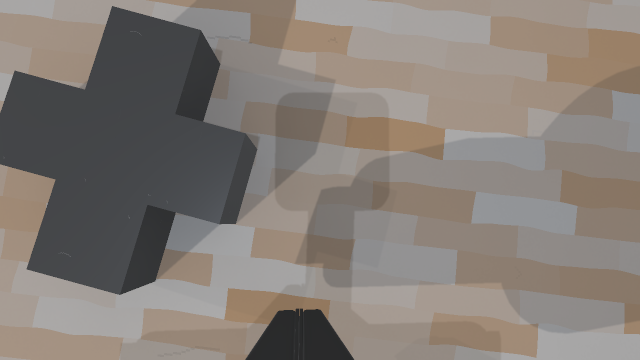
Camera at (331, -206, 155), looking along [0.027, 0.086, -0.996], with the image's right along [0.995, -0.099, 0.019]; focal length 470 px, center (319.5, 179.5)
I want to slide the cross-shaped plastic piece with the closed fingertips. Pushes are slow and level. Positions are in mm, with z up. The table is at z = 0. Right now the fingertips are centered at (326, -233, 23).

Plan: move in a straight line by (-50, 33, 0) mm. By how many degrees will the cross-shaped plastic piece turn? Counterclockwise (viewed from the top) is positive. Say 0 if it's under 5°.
-21
